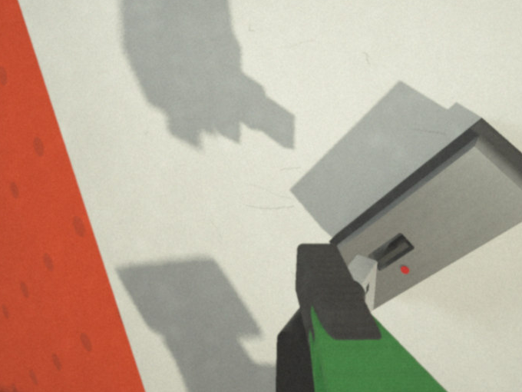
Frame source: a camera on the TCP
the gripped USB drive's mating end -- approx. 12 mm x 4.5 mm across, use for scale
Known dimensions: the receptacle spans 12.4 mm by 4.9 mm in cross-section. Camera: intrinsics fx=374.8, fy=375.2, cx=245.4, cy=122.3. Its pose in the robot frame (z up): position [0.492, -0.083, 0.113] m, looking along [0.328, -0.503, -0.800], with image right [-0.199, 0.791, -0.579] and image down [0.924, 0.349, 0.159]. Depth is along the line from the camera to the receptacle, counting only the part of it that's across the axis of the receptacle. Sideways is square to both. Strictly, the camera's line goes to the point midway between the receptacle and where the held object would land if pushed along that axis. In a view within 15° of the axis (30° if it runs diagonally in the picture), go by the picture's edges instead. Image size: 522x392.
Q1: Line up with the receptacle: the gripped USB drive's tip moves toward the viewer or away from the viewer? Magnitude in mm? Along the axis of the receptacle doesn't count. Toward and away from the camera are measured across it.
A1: 0 mm

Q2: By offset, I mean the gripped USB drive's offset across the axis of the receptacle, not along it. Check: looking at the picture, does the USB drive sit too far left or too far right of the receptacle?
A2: Too far left

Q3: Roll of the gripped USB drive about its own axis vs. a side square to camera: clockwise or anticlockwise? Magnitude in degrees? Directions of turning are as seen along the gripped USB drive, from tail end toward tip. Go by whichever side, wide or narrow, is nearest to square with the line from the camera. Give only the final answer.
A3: anticlockwise, 23°

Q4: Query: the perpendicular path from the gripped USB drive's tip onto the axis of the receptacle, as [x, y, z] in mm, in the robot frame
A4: [0.5, 1.0, 0.0]

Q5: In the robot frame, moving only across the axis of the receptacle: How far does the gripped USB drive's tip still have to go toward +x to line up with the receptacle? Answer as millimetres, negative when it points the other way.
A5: 1

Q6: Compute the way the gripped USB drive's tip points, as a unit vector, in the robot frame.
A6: [-0.02, 0.01, -1.00]

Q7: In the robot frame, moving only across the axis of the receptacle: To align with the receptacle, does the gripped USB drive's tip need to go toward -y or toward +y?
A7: +y

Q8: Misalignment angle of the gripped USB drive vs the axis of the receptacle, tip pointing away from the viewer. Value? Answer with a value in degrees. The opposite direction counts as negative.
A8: -1

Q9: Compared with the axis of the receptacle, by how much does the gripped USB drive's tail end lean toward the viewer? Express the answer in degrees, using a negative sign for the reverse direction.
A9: -1

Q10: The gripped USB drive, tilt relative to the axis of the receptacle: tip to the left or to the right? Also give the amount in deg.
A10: right, 1°

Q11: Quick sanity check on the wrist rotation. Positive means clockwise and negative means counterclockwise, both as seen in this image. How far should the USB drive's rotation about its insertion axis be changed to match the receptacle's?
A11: 40°

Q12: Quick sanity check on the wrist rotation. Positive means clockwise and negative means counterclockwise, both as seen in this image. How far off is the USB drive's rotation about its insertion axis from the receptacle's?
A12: -40°
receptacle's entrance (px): (389, 252)
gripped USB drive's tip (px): (365, 281)
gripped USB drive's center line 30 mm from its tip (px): (300, 377)
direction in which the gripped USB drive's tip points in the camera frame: [0.59, -0.17, 0.78]
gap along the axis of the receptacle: 17 mm
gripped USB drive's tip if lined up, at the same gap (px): (368, 285)
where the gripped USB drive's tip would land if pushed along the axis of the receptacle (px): (386, 248)
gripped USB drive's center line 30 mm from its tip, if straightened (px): (303, 376)
